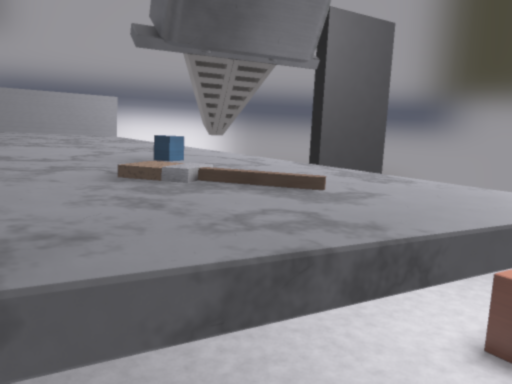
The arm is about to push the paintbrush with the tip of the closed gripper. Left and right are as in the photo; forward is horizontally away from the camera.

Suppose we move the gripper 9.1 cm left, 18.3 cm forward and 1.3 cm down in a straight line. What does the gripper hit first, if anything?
Nothing
